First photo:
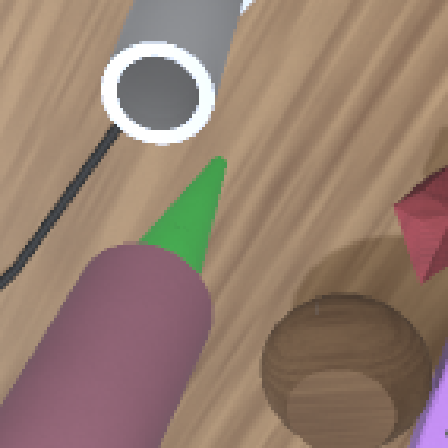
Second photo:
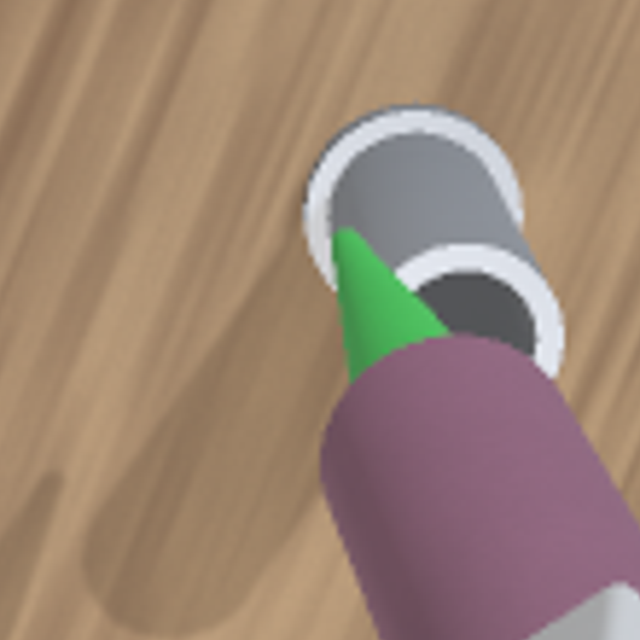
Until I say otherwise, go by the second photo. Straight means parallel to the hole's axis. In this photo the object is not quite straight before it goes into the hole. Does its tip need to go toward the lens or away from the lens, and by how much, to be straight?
Away from the lens, 7°
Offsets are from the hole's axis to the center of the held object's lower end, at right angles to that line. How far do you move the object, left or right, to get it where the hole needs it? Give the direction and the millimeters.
6 mm right
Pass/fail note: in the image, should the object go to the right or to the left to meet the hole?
To the right
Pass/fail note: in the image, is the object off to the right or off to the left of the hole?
Off to the left
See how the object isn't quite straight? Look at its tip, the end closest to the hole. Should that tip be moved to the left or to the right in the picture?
Right
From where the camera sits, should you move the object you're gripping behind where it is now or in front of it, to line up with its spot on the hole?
Behind
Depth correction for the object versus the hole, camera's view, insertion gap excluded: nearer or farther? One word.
farther
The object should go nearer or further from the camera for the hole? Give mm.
Further, 12 mm.
